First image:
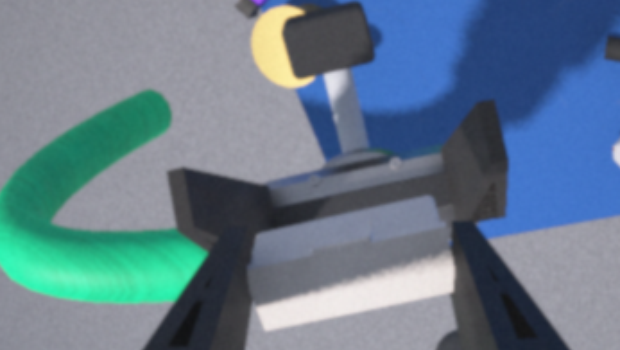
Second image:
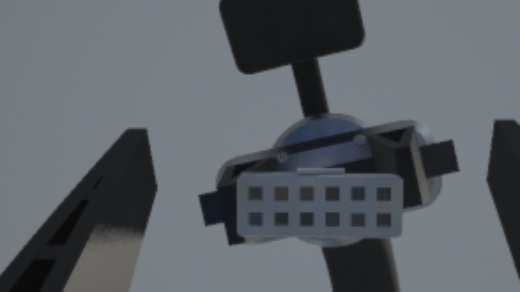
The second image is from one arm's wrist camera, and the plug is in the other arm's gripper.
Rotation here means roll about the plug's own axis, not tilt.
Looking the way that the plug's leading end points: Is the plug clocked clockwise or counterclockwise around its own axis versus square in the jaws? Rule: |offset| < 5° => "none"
Counterclockwise
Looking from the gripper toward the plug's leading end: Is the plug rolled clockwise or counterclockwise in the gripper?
Counterclockwise
